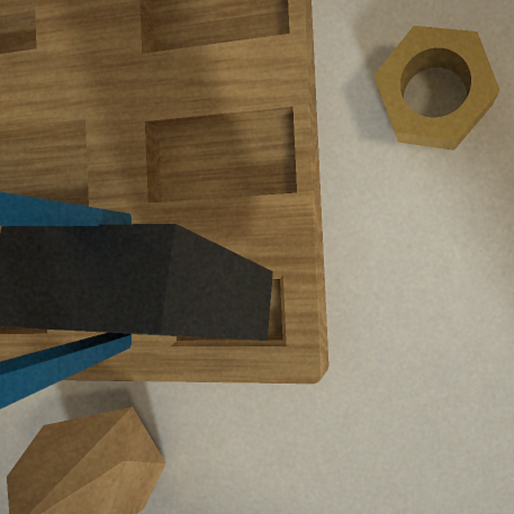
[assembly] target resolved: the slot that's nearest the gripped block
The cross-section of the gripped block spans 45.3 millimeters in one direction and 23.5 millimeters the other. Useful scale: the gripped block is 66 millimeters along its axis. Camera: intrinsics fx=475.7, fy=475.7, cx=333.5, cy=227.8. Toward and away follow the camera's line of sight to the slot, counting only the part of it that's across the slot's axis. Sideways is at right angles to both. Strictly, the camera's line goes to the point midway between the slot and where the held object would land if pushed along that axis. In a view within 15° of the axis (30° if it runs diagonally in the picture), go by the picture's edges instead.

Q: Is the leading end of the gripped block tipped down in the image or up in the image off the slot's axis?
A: down

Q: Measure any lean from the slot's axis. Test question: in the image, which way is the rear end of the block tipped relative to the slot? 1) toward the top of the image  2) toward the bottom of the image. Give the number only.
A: 1

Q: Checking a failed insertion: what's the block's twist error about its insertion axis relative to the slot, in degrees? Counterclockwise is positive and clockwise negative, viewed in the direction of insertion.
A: -3°

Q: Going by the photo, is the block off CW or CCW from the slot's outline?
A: It's off 3° CW.

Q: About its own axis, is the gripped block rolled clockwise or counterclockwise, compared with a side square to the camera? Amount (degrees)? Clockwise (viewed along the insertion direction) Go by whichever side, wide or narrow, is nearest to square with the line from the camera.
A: counterclockwise, 9 degrees

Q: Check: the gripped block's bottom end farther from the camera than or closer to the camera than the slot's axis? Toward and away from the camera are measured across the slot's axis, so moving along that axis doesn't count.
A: closer

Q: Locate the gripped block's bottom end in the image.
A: (209, 303)

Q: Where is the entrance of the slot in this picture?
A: (225, 311)

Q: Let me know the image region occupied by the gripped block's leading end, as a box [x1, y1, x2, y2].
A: [146, 269, 273, 340]

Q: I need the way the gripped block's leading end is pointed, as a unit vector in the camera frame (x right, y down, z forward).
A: [0.20, 0.24, 0.95]

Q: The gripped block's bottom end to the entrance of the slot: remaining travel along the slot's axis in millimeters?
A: 23.9 mm

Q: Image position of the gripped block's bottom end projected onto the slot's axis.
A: (196, 322)

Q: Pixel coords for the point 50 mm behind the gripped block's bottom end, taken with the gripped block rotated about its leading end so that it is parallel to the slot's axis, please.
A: (117, 333)
